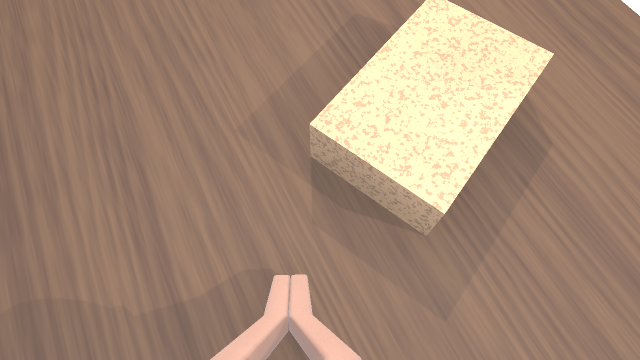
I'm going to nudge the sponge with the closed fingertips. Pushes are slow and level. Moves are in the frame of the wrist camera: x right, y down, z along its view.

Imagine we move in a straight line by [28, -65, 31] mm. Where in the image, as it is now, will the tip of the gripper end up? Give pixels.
[355, 128]

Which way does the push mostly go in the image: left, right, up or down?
up

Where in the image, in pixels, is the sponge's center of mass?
[429, 106]

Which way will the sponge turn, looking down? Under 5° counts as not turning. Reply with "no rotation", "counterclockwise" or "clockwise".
clockwise
